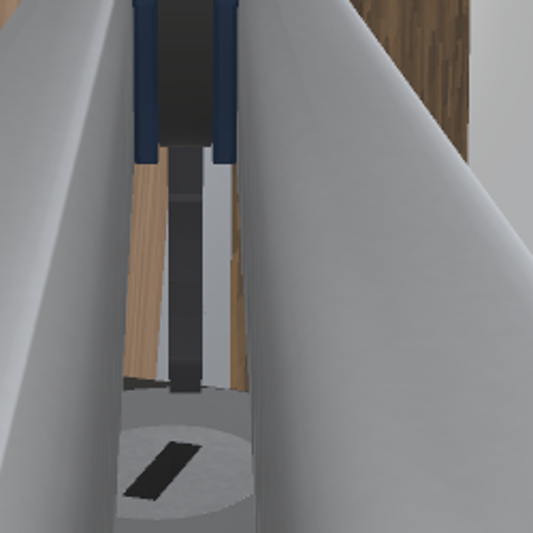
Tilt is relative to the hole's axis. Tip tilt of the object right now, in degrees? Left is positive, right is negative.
+2°

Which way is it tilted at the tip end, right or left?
left

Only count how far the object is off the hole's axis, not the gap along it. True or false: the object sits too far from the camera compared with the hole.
True

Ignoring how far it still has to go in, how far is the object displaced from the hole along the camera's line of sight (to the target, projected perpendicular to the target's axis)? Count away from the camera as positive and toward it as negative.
+2.0 mm

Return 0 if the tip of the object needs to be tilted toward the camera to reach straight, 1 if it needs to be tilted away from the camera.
0

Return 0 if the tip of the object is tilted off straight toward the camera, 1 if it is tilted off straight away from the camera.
1

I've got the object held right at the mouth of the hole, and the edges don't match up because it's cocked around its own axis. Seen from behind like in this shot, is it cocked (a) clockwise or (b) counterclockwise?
b

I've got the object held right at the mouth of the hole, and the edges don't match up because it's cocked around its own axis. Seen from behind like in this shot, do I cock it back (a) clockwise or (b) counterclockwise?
a

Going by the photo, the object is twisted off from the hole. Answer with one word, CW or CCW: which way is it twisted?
CCW

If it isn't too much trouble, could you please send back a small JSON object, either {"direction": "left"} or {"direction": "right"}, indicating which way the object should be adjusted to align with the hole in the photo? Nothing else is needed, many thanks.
{"direction": "left"}

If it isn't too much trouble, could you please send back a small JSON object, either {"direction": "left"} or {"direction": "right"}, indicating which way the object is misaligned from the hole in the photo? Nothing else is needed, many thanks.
{"direction": "right"}
